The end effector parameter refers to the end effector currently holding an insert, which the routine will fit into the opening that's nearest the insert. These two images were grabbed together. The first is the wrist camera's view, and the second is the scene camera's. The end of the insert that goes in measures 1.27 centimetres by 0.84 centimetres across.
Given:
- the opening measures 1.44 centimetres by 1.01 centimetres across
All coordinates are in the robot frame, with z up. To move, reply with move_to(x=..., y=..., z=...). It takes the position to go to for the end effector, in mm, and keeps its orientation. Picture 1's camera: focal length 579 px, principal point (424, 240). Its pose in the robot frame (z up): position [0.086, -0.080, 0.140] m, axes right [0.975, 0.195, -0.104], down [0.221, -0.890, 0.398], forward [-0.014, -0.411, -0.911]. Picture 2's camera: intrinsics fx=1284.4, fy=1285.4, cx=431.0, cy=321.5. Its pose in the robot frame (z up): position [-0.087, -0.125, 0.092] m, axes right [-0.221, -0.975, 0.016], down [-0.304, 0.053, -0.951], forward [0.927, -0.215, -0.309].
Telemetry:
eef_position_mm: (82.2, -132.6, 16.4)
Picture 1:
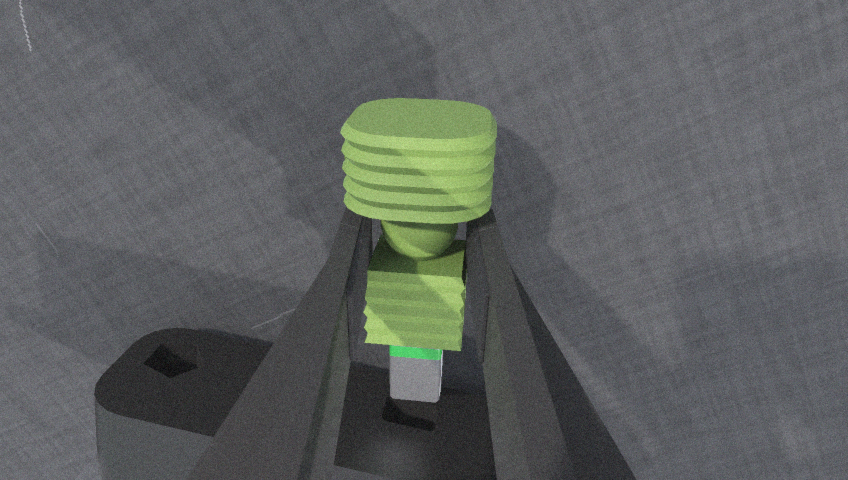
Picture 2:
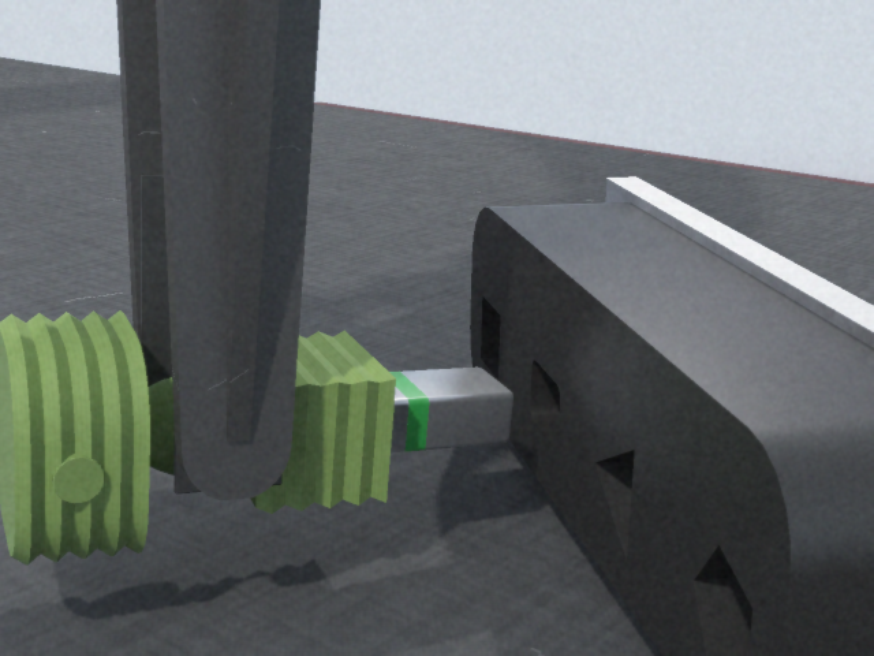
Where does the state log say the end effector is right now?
(82.2, -132.6, 16.4)
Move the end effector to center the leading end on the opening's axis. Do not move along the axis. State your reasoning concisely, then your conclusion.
Now at (82.2, -132.6, 16.4)
Move by (0.0, 0.0, -0.3)
x: 82.2 + 0.0 = 82.2
y: -132.6 + 0.0 = -132.6
z: 16.4 - 0.3 = 16.1
So: move_to(x=82.2, y=-132.6, z=16.1)
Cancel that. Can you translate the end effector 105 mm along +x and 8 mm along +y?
move_to(x=187.2, y=-124.6, z=16.4)
